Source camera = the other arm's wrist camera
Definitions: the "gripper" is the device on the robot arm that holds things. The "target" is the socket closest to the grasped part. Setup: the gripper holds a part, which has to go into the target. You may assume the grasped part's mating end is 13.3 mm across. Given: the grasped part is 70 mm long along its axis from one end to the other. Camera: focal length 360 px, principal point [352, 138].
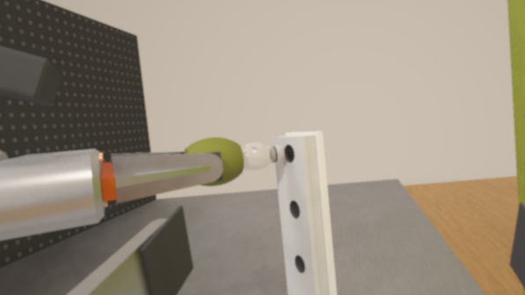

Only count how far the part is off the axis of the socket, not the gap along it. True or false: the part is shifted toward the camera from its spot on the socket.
False
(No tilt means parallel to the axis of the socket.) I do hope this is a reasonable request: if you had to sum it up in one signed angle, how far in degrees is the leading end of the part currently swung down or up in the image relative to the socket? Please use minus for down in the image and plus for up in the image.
-1.9°
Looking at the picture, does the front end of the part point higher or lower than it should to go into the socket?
lower
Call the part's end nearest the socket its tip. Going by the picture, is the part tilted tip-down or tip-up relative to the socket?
tip-down
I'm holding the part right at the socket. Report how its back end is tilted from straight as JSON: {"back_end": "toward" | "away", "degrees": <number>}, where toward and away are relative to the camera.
{"back_end": "away", "degrees": 8.2}
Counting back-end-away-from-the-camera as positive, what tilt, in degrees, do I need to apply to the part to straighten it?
-8.2 degrees
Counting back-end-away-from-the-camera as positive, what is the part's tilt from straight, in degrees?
8.2 degrees
